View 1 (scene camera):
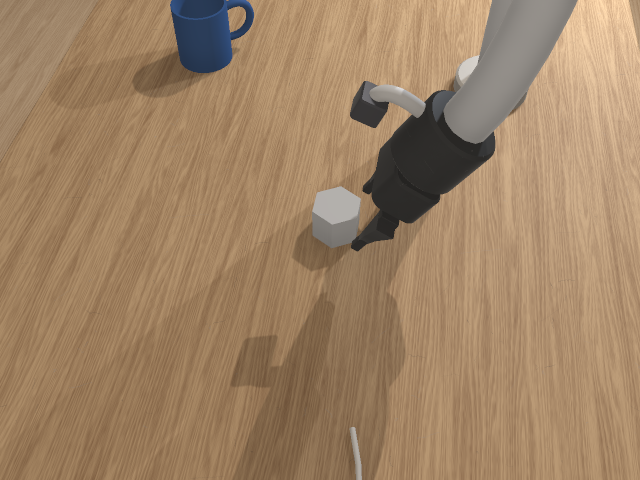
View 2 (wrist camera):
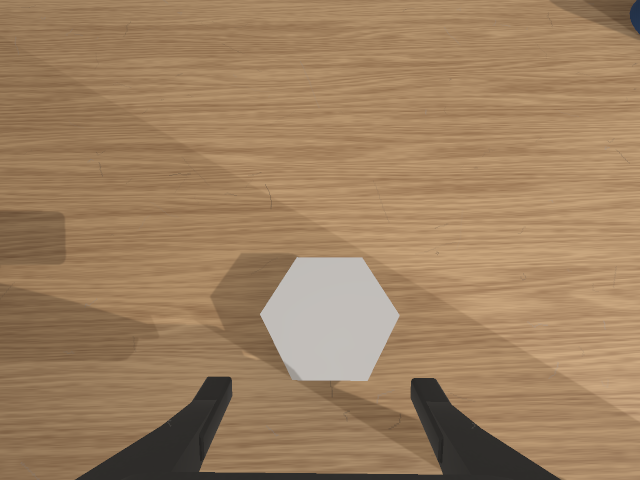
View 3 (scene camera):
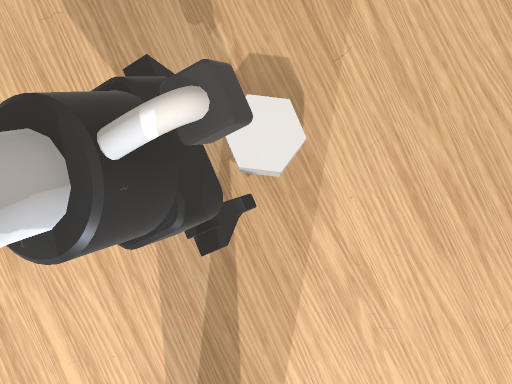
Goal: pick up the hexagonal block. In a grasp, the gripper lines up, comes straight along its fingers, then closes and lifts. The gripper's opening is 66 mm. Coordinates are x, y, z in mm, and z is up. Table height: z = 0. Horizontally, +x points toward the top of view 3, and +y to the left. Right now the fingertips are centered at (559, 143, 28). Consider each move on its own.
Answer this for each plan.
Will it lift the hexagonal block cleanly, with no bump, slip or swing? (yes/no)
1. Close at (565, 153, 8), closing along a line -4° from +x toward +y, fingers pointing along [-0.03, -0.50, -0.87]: no
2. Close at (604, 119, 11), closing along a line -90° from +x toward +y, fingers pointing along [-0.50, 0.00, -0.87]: no
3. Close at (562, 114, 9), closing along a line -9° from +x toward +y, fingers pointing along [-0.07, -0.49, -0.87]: yes
